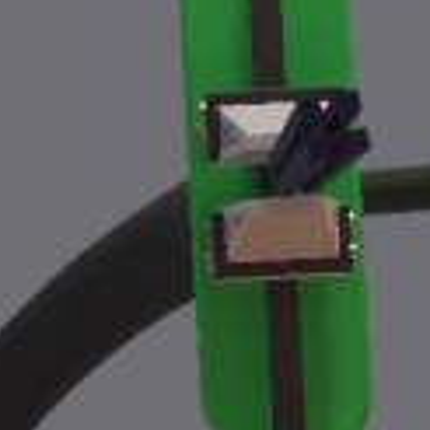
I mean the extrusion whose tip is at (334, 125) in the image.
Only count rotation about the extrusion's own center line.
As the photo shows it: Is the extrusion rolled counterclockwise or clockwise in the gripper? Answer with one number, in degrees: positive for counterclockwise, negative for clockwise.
+9
